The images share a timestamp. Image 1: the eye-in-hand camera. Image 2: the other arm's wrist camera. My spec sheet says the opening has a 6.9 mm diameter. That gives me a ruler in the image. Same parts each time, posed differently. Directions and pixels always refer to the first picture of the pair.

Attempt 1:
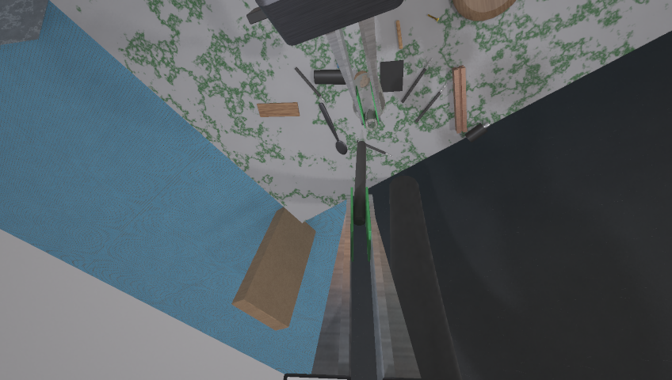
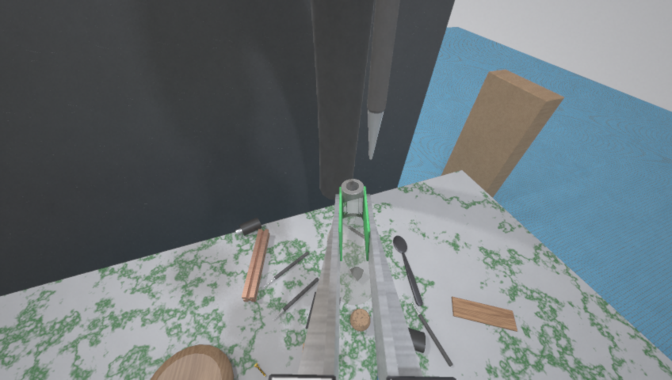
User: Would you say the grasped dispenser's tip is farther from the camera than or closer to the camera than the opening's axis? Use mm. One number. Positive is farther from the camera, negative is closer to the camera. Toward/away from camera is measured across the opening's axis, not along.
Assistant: -7
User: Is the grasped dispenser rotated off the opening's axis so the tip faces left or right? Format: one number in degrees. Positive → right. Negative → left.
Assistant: 3
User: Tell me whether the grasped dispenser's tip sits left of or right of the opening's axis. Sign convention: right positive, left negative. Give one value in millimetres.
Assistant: -9
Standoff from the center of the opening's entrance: 23 mm

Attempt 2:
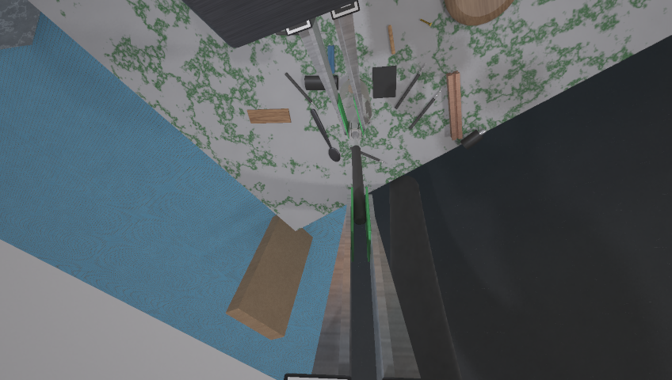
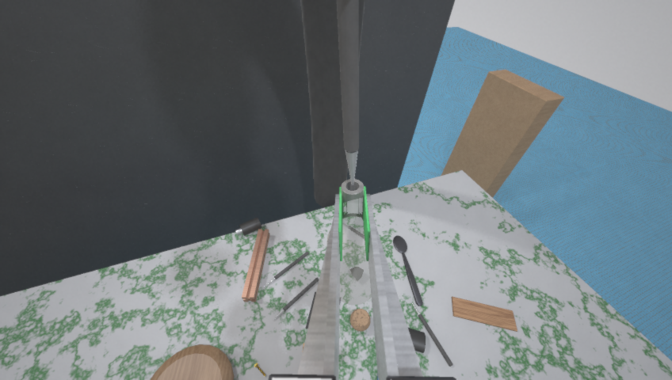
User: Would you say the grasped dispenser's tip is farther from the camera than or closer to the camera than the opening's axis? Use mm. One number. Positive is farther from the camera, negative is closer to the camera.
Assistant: 0
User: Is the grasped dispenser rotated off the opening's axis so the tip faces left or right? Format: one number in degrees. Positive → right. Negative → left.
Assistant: -1
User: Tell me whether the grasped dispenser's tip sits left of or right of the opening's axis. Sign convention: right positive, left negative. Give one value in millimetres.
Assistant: 0
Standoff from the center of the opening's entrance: 1 mm

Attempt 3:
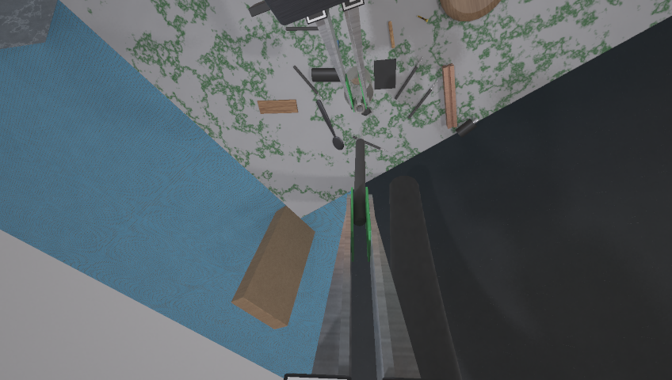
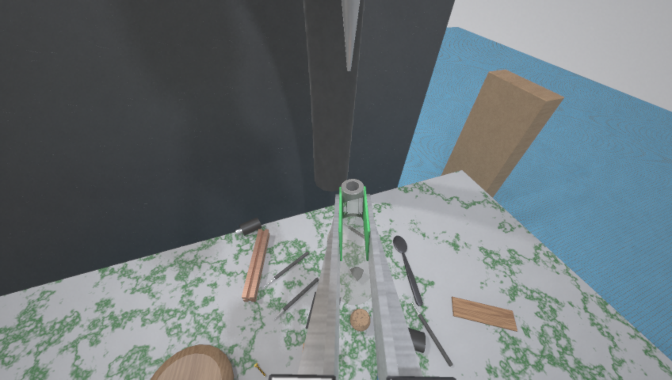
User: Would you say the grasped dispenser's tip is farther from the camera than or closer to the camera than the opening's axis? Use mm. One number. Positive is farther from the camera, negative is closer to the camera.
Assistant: -6
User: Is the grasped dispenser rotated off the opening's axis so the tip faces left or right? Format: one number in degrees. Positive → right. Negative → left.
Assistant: 2
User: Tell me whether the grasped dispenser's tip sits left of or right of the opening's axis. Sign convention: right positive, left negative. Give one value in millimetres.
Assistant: 0
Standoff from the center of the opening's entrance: 58 mm
